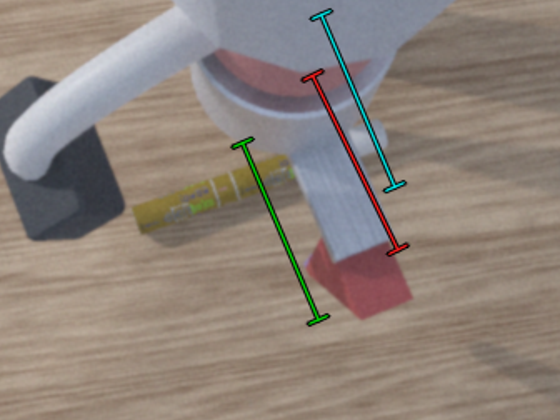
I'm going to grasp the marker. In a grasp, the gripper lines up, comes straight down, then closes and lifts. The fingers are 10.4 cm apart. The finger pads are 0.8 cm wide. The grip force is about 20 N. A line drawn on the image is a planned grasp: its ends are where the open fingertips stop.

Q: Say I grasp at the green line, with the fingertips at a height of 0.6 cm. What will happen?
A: It's held firmly, and lifts cleanly.
